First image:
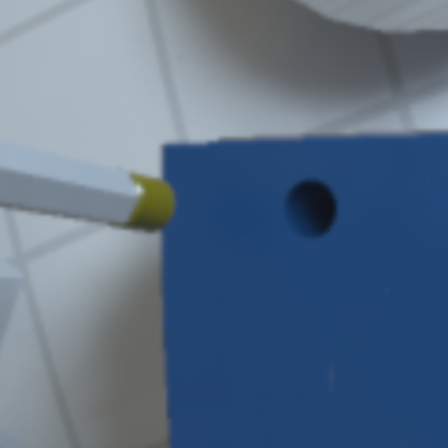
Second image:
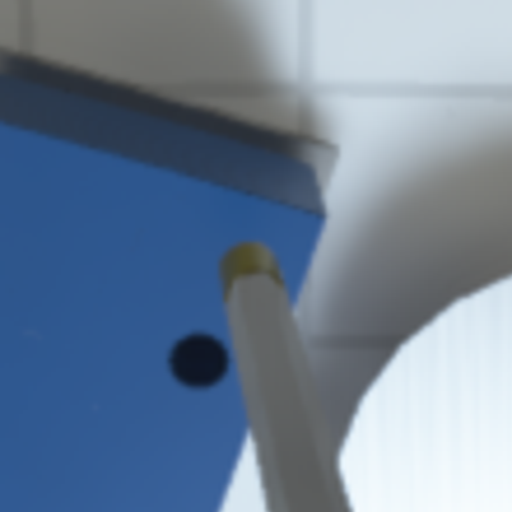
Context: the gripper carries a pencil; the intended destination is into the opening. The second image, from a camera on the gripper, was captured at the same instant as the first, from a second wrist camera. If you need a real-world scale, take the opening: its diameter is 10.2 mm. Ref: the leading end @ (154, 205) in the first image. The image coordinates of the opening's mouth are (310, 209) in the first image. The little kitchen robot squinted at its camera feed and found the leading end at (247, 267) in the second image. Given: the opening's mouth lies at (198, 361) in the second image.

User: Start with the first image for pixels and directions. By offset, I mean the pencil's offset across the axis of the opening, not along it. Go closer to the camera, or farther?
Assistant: Closer.
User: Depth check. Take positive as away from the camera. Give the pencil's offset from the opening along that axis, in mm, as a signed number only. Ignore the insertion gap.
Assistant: +23.1
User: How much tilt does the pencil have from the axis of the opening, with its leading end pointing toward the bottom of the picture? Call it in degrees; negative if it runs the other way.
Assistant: 4
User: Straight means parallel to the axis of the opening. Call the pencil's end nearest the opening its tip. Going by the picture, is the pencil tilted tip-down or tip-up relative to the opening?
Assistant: tip-down
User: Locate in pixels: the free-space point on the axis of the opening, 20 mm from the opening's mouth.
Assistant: (263, 205)
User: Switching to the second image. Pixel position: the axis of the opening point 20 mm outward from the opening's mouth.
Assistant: (199, 411)
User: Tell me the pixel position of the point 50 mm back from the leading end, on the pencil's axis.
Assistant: (284, 412)
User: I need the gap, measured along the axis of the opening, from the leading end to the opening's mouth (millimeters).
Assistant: 15.0 mm
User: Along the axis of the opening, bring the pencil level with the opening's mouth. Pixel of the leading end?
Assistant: (244, 237)
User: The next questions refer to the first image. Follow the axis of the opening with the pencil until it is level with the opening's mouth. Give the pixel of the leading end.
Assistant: (194, 208)
